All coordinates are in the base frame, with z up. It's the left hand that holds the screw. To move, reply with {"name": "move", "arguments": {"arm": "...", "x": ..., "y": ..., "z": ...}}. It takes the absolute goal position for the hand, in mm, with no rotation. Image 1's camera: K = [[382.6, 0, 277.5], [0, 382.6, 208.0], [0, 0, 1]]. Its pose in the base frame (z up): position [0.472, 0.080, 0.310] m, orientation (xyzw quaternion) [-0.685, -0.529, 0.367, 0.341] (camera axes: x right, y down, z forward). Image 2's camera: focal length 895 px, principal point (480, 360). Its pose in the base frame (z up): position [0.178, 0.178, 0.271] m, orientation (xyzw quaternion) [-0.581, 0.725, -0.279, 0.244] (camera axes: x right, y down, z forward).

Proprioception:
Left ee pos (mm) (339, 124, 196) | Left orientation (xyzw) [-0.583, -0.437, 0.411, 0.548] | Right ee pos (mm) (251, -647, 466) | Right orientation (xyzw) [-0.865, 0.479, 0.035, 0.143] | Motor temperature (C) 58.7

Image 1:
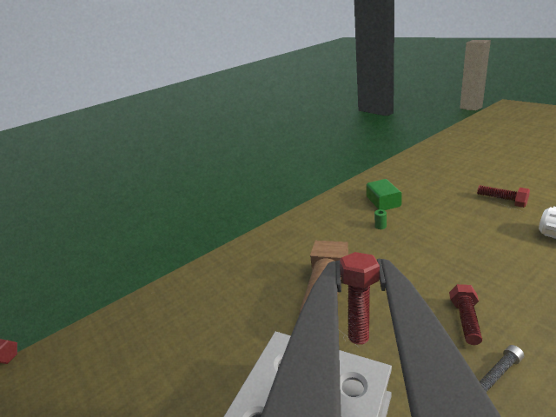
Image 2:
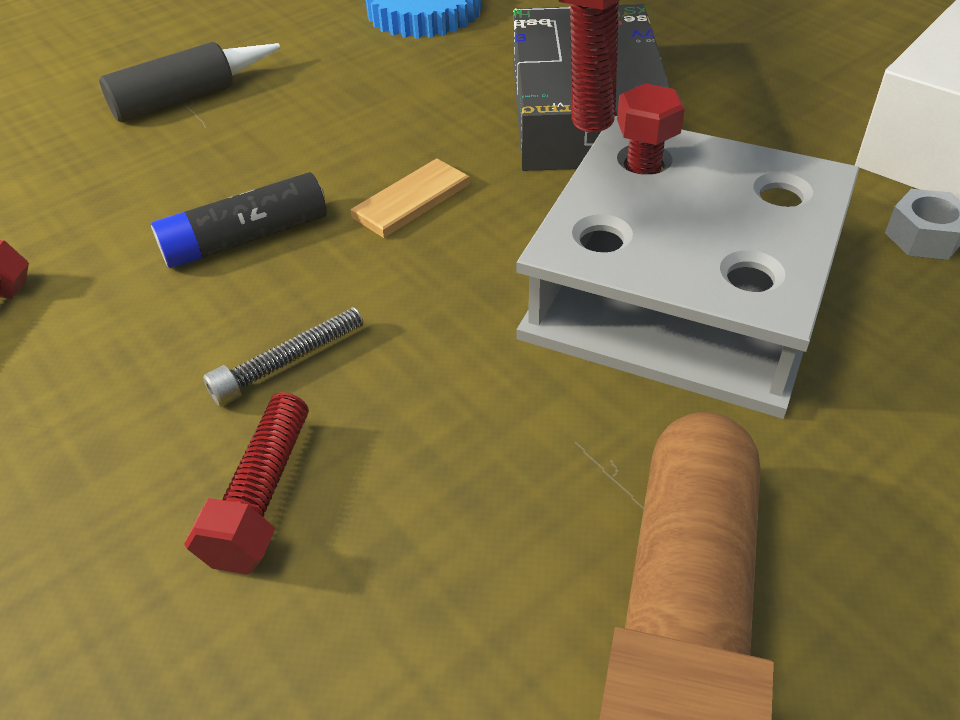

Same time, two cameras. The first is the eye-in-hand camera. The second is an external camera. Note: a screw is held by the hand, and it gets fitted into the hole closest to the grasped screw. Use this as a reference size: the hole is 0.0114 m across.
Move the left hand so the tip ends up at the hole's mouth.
{"name": "move", "arguments": {"arm": "left", "x": 339, "y": 119, "z": 162}}

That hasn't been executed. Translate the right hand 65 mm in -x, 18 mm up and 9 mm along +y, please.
{"name": "move", "arguments": {"arm": "right", "x": 186, "y": -638, "z": 484}}
